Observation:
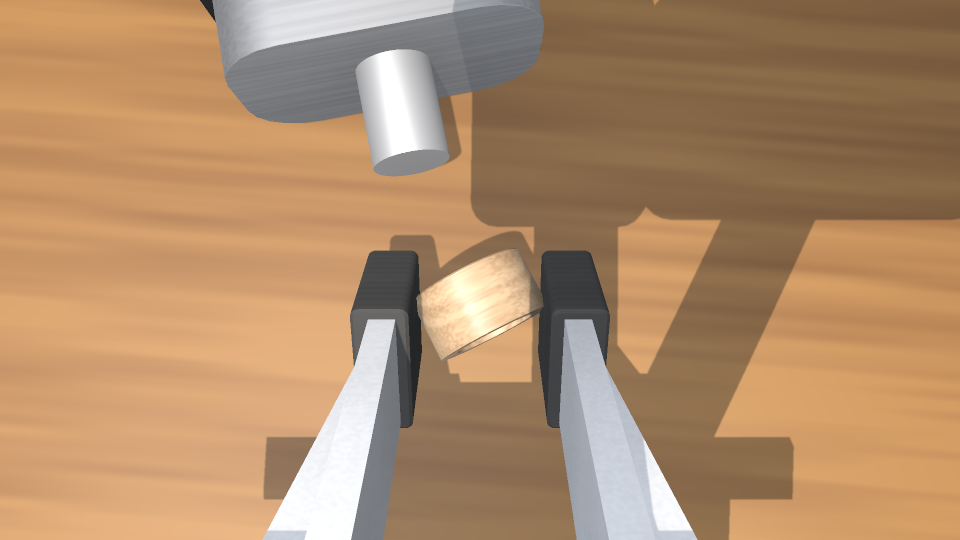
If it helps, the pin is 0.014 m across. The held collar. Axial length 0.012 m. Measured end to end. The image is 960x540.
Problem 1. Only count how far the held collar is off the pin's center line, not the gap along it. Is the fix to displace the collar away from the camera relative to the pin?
No
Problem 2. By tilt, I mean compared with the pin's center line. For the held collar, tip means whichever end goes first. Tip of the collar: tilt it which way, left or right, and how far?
16° to the right
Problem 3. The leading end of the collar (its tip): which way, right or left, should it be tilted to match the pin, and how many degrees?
Right, 16°
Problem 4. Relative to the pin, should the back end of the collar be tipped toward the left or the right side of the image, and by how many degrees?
Toward the left side, 16 degrees
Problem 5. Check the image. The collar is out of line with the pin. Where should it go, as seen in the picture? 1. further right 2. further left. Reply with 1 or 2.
2
